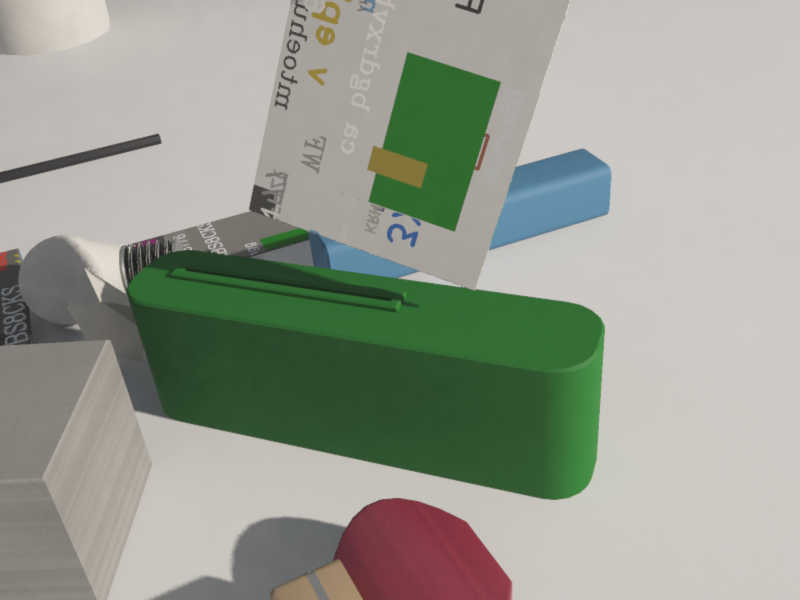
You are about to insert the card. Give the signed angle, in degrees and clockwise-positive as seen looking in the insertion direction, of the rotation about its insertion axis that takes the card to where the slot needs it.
+3°

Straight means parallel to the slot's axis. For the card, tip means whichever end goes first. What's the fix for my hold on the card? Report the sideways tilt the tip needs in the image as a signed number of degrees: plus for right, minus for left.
21°

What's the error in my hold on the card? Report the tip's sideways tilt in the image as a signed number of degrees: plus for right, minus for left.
-21°

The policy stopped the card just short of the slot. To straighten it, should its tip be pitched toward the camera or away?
Its tip should be pitched away from the camera.

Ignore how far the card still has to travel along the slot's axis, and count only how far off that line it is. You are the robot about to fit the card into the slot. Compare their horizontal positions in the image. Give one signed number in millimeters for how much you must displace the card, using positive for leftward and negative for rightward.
+18.3 mm

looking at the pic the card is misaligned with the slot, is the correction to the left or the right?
to the left

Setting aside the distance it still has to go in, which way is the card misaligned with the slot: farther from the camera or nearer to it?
Nearer

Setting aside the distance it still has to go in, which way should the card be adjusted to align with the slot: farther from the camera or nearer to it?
Farther
